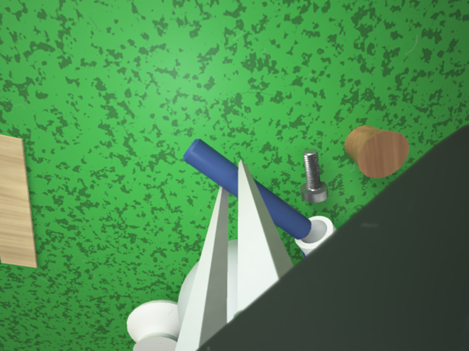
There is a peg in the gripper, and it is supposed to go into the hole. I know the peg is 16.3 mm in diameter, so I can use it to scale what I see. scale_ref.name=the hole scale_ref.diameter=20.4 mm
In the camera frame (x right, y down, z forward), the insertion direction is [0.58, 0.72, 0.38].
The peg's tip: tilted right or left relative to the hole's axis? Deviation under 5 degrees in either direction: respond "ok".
right
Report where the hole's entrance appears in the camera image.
[312, 231]
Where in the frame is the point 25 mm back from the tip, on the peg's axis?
[277, 211]
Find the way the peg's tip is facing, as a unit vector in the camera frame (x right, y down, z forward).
[0.78, 0.57, 0.24]
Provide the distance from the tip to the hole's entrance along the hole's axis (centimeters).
0.36
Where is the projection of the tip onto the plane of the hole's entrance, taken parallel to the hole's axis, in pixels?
[306, 233]
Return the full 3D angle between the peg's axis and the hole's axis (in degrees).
16
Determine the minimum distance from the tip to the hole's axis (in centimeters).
0.45
